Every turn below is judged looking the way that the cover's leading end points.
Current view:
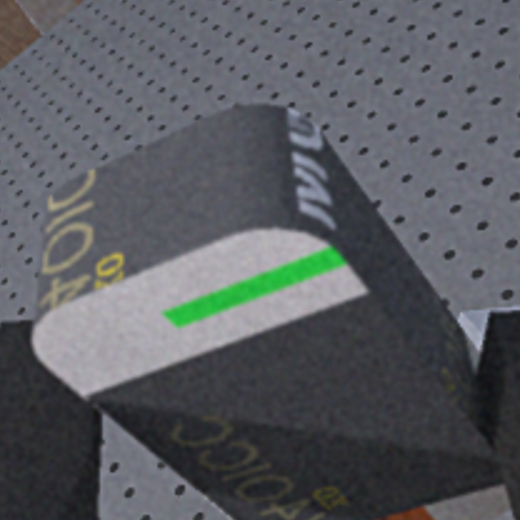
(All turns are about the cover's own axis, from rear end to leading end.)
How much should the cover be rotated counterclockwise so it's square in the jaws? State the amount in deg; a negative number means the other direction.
-30.3
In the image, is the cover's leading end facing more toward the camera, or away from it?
Away
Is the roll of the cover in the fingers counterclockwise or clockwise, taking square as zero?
Counterclockwise
